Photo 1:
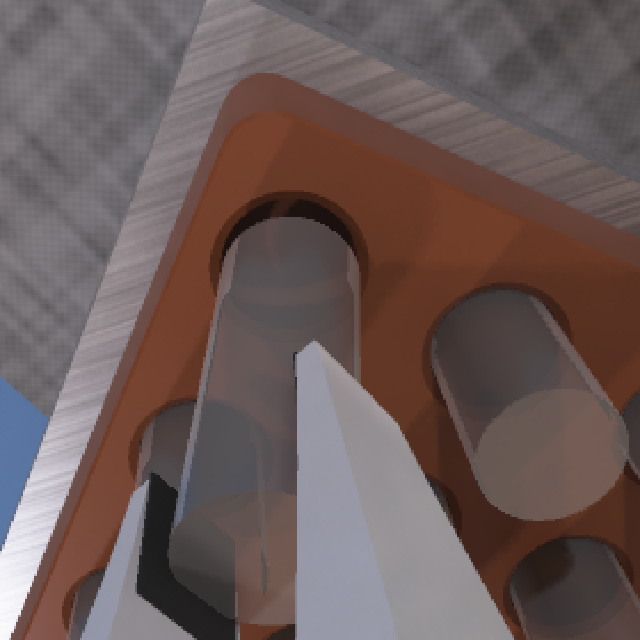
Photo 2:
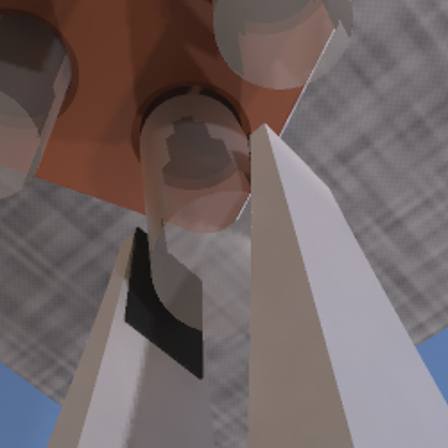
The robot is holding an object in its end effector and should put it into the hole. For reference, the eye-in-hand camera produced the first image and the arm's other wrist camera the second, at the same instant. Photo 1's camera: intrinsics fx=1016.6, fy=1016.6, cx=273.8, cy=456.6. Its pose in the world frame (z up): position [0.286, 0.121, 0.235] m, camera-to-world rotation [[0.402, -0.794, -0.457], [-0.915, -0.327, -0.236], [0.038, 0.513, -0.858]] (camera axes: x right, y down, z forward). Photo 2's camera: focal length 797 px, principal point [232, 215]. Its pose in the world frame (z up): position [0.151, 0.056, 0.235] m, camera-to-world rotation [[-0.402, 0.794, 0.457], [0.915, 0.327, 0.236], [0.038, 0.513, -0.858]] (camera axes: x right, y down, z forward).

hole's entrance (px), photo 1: [289, 269]
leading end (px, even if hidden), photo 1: [290, 276]
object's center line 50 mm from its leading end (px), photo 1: [274, 458]
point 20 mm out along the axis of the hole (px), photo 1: [295, 312]
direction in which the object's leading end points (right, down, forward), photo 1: [0.06, -0.65, 0.76]
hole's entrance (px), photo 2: [191, 137]
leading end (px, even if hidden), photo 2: [191, 144]
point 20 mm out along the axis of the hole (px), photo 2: [190, 176]
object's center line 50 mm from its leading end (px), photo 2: [214, 218]
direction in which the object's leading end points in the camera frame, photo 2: [-0.13, -0.35, 0.93]
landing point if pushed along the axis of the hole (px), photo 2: [191, 137]
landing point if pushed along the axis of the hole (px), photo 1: [289, 269]

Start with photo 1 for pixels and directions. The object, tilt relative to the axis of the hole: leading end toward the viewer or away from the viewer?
toward

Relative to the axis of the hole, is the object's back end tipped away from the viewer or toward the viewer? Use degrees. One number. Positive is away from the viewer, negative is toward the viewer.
9.0

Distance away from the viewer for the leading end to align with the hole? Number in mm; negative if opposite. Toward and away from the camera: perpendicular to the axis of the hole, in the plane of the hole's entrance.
0.0

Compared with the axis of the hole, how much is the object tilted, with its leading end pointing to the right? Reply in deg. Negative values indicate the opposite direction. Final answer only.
6.9
